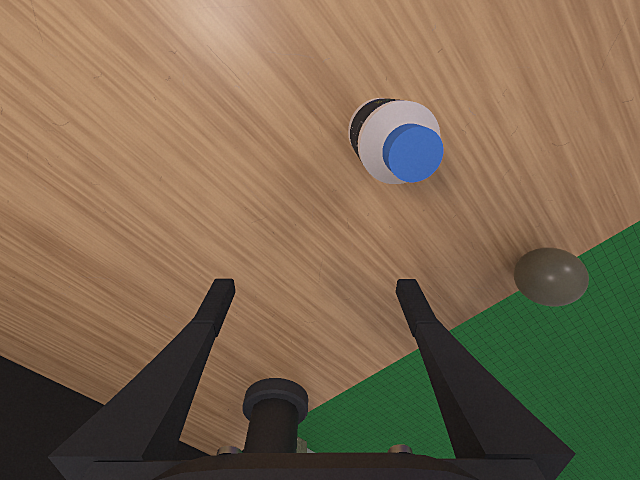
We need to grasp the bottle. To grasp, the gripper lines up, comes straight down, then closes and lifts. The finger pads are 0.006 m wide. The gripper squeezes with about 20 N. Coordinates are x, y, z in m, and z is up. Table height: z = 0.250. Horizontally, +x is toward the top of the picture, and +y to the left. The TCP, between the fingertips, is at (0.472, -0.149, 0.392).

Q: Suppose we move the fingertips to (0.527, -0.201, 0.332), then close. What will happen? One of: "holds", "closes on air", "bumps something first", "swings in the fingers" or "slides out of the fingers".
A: holds
